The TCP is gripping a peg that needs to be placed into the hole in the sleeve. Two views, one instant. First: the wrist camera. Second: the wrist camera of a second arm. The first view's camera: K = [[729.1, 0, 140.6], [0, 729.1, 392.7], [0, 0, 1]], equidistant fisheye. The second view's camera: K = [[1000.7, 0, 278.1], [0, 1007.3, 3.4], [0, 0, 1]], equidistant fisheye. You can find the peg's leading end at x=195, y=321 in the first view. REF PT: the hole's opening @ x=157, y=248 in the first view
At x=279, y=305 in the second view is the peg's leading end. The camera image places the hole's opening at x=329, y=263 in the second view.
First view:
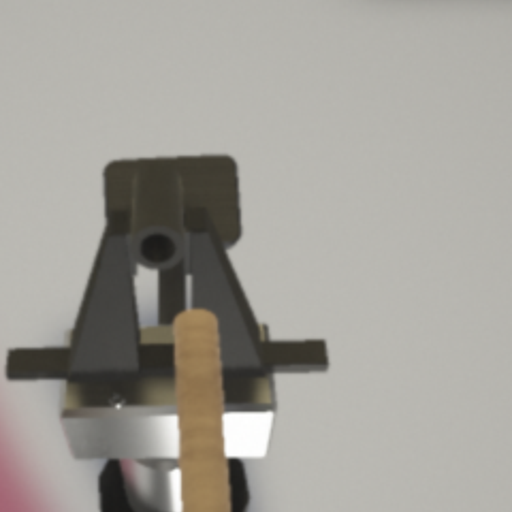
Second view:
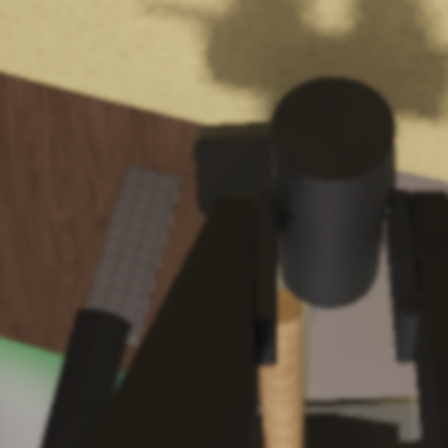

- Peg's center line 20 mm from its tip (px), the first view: x=200, y=409
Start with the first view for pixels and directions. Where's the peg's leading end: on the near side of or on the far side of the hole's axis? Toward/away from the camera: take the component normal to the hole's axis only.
Near side
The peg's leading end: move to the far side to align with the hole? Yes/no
Yes
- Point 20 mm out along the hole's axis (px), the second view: x=327, y=320
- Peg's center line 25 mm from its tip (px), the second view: x=281, y=377
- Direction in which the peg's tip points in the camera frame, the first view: [0.00, -0.85, 0.53]
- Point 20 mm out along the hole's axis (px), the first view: x=157, y=298
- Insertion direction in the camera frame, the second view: [-0.03, -0.66, -0.75]
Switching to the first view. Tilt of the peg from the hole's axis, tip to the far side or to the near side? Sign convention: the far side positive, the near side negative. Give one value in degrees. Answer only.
-11.6
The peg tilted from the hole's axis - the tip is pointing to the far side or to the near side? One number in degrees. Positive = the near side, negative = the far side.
11.6
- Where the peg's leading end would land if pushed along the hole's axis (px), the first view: x=188, y=203
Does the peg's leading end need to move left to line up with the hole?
Yes
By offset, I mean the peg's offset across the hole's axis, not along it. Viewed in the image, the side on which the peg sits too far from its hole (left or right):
Right
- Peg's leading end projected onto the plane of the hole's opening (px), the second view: x=270, y=181
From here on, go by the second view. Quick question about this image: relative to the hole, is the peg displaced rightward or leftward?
It's displaced leftward.
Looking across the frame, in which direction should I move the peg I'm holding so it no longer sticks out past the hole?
To the right.
